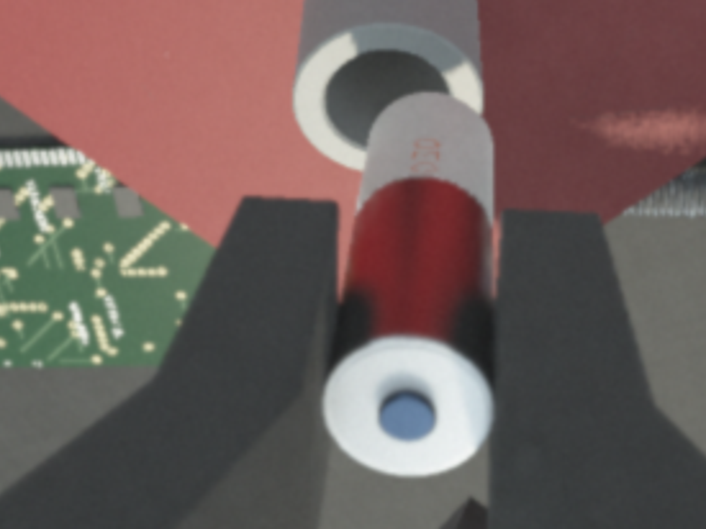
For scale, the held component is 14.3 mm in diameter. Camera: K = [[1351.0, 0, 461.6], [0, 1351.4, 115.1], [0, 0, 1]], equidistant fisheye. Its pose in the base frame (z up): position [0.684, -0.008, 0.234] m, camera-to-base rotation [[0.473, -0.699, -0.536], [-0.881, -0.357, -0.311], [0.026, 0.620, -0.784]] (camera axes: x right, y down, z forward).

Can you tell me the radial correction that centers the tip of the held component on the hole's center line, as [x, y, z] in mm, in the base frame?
[-2.9, 4.3, 0.0]
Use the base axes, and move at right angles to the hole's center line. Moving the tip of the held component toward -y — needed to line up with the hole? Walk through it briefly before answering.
Move to the right ≈ -5.1 mm, along [0.45, -0.90, 0.00]
Move away from the viewer ≈ 0.7 mm, along [-0.90, -0.45, 0.00]
y: -5.1 × -0.9 + 0.7 × -0.45 = 4.3 mm
Final answer: no
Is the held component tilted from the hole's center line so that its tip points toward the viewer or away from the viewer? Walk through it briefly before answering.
If it were straight, the held component would be seen about 40° from end-on
It's seen about 26° from end-on
Its back end leans 40 - 26 = 14° toward the viewer, so its tip points away from the viewer
Final answer: away
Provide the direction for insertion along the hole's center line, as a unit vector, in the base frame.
[0.00, 0.00, -1.00]
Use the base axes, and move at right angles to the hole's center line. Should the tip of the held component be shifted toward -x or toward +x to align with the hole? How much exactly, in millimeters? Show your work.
Move to the right ≈ -5.1 mm, along [0.45, -0.90, 0.00]
Move away from the viewer ≈ 0.7 mm, along [-0.90, -0.45, 0.00]
x: -5.1 × 0.45 + 0.7 × -0.9 = -2.9 mm
Final answer: -x, 2.9 mm
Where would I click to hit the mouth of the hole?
[387, 103]
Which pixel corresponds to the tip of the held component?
[430, 148]
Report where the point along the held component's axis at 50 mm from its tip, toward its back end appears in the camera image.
[407, 411]
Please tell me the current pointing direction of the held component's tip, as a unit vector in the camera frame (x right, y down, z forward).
[0.02, -0.41, 0.91]
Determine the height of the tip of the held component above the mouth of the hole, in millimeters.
9.1 mm
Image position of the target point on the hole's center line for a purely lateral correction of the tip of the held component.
[386, 152]
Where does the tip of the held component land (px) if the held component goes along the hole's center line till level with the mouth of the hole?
[429, 99]
